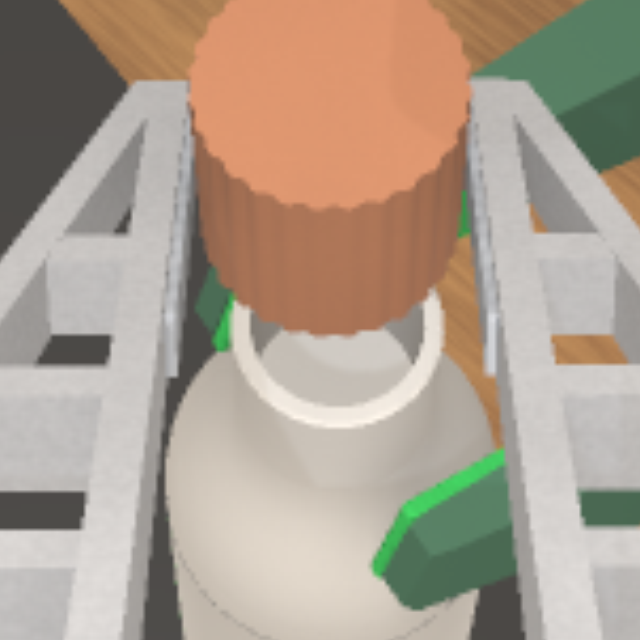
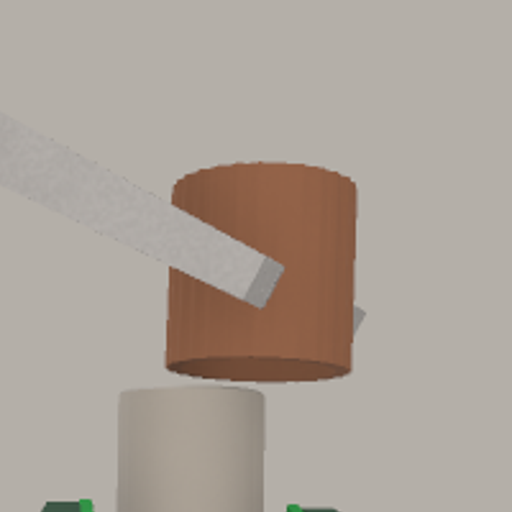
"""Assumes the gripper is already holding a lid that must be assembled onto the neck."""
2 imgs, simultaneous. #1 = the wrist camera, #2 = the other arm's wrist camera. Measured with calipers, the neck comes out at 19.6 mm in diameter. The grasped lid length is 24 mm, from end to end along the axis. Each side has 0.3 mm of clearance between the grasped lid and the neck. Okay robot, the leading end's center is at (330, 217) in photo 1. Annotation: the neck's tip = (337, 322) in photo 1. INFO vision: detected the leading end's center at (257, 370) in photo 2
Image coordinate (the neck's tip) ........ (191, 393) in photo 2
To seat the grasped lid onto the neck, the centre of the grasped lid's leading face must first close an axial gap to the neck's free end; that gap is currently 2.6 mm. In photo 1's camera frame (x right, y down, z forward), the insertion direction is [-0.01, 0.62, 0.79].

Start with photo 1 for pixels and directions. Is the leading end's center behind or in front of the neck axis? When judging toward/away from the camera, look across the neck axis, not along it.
Behind
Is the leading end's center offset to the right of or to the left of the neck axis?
Left
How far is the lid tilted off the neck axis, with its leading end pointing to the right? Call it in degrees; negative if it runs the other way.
+1
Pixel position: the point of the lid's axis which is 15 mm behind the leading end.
(329, 135)
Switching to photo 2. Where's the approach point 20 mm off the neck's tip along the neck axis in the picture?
(192, 246)
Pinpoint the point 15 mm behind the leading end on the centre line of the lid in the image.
(261, 257)
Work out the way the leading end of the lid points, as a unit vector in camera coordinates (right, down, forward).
[-0.04, 1.00, -0.06]
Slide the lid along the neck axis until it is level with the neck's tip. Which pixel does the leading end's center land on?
(257, 390)
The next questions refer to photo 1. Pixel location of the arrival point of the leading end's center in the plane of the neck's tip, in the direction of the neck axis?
(330, 229)
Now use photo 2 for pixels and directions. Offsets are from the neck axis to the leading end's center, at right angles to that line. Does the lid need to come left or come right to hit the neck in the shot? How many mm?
Left, 8.7 mm
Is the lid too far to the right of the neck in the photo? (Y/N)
Y
